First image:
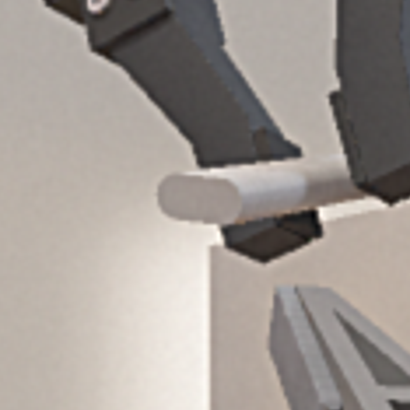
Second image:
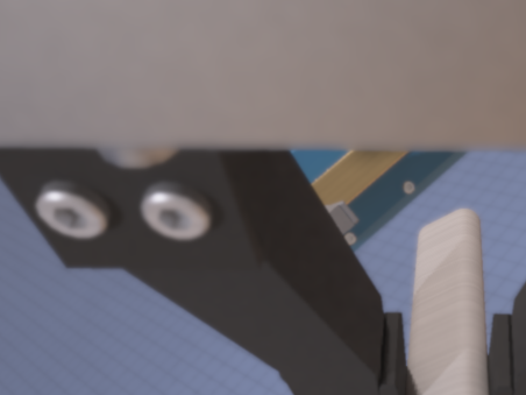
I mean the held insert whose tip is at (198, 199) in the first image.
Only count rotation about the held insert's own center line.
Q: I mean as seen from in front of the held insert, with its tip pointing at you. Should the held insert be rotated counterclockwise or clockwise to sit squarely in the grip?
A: counterclockwise

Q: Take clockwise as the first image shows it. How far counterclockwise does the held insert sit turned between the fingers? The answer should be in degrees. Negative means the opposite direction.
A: -30

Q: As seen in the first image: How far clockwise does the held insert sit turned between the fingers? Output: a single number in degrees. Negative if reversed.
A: 30
